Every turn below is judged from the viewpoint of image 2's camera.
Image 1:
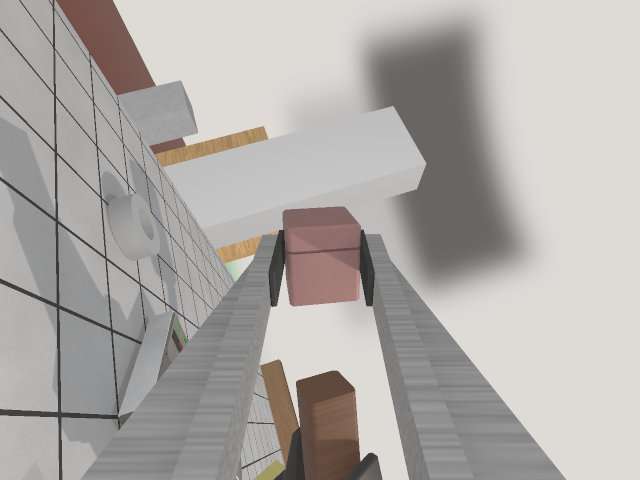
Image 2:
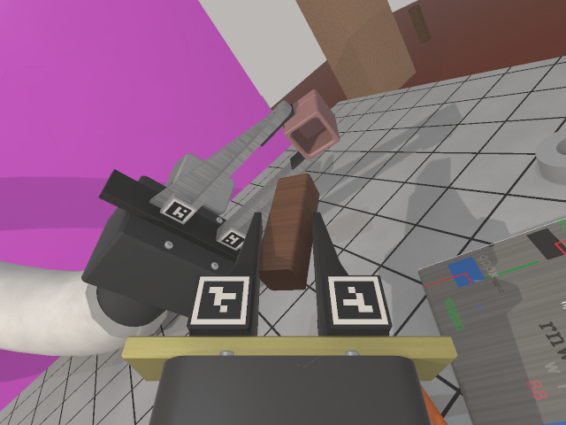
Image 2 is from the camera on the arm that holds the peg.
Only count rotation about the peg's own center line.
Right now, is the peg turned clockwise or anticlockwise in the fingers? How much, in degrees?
25° anticlockwise
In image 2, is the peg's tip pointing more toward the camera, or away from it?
away
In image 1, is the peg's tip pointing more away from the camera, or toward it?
toward
